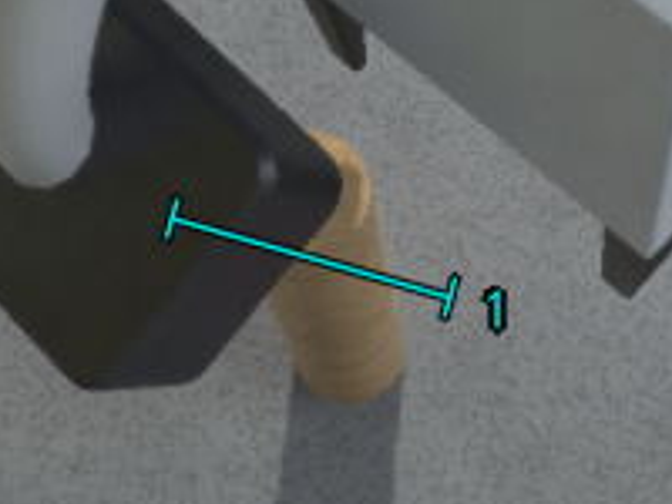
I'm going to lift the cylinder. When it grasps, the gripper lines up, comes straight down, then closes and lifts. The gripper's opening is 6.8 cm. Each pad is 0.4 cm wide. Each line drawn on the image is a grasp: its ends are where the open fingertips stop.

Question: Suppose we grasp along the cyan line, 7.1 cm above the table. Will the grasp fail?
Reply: No
